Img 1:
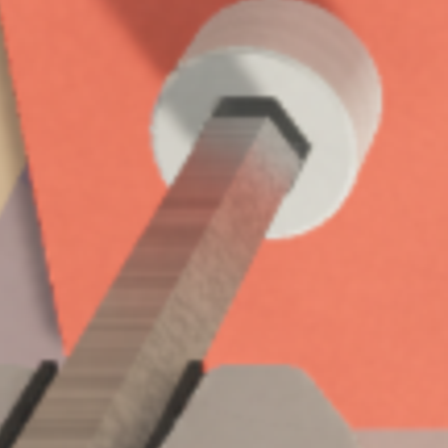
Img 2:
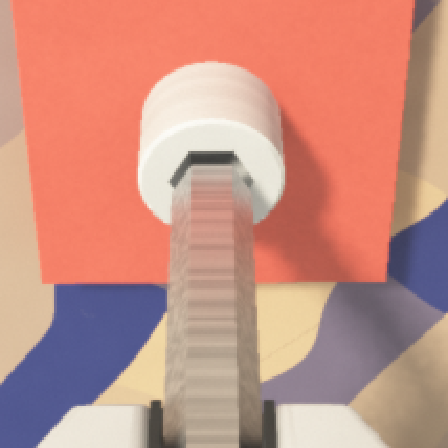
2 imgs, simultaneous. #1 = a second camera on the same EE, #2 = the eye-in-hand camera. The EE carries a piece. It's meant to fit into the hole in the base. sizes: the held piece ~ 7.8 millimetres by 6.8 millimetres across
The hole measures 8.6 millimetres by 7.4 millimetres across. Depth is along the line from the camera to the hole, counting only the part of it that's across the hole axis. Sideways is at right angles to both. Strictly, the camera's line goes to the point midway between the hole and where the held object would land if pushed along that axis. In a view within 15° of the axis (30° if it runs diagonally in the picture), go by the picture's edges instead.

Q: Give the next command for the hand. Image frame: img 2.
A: It's lined up and straight, so slide it straight in.
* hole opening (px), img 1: [252, 146]
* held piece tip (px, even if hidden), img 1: [247, 159]
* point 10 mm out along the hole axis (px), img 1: [219, 206]
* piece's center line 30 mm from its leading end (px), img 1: [134, 367]
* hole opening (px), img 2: [211, 181]
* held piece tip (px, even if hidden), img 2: [211, 190]
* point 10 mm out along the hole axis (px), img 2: [212, 247]
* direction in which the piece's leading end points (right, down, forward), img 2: [0.01, -0.60, 0.80]
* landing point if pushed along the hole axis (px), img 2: [211, 179]
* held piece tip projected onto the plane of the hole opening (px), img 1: [252, 149]
